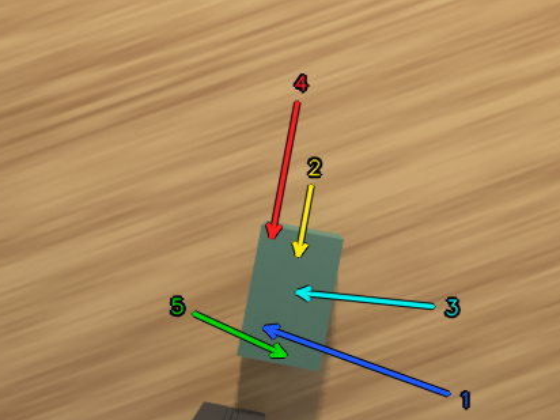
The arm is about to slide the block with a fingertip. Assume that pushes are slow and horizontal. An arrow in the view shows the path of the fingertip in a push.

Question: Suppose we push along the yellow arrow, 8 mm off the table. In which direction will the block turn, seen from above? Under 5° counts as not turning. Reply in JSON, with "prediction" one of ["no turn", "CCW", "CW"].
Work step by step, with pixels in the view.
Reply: The push goes from (311, 186) to (298, 254).
In the view, it goes mostly down.
The center of mass is at (291, 291).
The push's line passes through the center of mass.
Pushing down, through the center of mass, slides it with almost no turn.
Answer: {"prediction": "no turn"}
